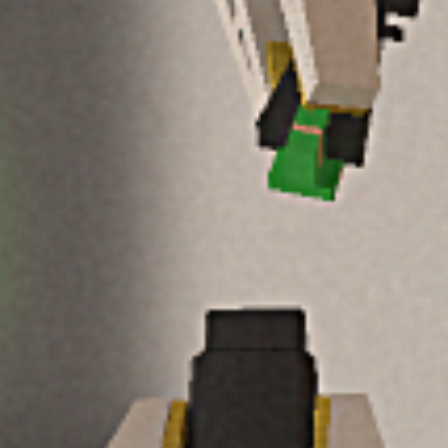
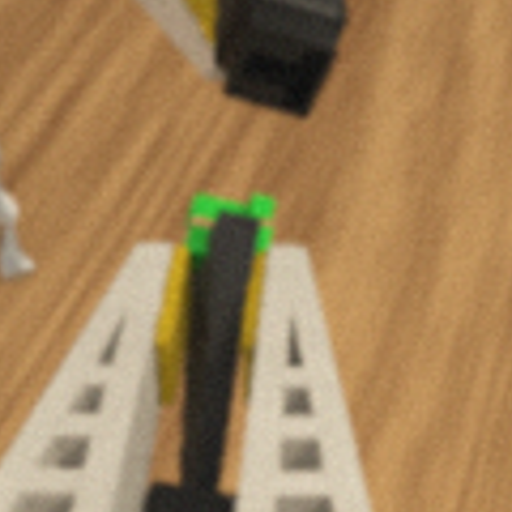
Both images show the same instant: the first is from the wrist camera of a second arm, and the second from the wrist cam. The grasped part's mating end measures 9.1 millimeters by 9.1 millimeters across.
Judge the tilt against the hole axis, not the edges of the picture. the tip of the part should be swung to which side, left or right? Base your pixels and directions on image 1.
right
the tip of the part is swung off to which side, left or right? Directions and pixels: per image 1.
left
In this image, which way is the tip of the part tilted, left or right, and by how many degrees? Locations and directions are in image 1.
Left, 13.6 degrees
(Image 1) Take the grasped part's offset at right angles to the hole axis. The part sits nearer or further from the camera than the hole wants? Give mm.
Nearer, 5 mm.
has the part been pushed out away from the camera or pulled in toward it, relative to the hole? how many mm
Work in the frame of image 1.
pulled in toward the camera, 5 mm
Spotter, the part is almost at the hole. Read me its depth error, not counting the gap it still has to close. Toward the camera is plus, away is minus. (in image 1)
+5 mm
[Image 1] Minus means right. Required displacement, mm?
5 mm
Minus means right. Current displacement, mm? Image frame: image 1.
-5 mm
